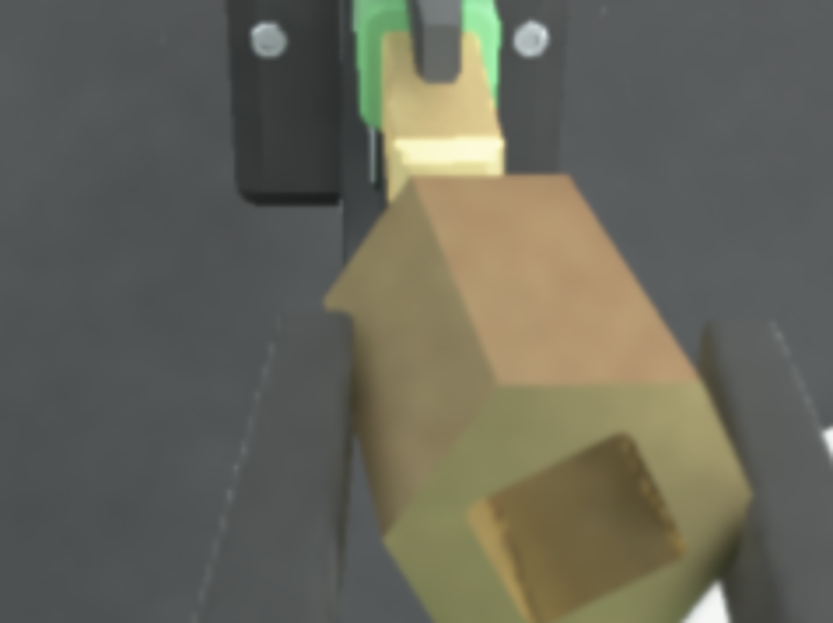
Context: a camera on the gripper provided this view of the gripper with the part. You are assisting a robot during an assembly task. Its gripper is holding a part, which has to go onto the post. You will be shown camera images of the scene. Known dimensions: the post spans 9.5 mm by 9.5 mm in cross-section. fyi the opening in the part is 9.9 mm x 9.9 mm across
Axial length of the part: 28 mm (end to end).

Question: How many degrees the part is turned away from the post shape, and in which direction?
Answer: 26° counterclockwise
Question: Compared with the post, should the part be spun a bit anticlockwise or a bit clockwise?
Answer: clockwise
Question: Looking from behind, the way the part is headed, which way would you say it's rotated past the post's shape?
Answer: Counterclockwise.
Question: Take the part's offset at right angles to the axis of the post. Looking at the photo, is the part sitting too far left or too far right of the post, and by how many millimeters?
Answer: Too far right, 1.0 mm
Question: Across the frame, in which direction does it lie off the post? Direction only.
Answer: right
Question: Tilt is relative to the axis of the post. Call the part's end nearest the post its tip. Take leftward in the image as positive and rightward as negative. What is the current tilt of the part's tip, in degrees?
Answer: 7°
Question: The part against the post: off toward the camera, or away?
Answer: toward the camera
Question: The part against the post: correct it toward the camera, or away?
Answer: away
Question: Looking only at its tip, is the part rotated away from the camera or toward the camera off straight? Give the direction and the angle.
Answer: Away from the camera, 2°
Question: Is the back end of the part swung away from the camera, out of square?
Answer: No
